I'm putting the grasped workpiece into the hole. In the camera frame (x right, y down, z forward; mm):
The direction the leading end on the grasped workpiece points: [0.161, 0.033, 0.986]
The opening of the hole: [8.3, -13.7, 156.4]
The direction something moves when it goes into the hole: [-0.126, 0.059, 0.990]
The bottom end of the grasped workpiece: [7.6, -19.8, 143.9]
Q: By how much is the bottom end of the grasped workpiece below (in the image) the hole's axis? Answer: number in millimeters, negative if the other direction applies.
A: -5.3

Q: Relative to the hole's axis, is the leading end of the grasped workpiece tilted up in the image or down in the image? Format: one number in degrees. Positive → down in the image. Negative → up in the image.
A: -1

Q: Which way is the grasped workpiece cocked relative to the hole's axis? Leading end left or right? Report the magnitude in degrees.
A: right, 17°

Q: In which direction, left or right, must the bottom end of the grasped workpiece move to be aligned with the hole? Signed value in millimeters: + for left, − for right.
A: -2.3
